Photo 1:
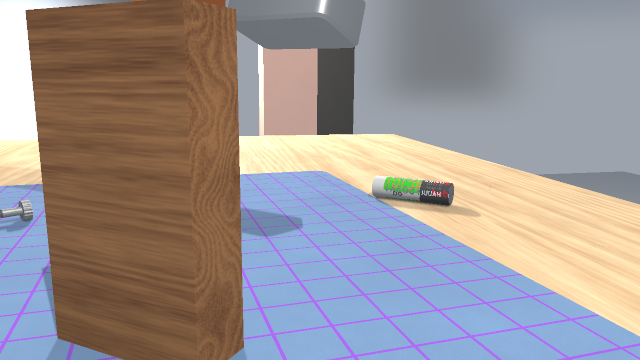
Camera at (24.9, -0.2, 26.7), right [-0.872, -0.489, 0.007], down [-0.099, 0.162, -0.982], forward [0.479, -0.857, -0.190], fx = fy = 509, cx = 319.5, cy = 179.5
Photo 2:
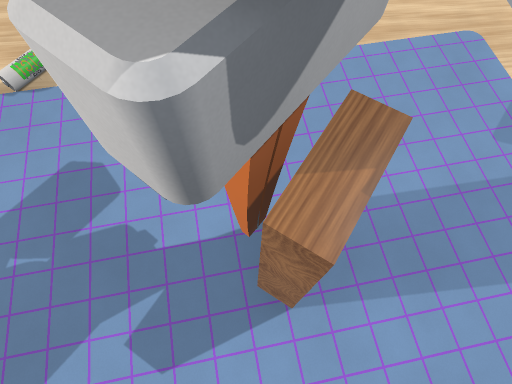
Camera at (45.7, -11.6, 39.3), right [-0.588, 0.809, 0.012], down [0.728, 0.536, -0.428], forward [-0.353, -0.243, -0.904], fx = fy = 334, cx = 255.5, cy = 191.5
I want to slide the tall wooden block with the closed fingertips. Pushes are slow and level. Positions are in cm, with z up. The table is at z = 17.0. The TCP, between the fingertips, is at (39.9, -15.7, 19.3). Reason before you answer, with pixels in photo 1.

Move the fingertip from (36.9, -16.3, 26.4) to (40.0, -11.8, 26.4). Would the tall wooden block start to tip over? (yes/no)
Center of mass: (139, 186)
Path: (251, 90) to (97, 90)
The push is 9.4 cm up, and the edge of the base is 1.5 cm past the center of mass.
Tipping takes table friction over about 0.2, and most tables have more.
Answer: yes
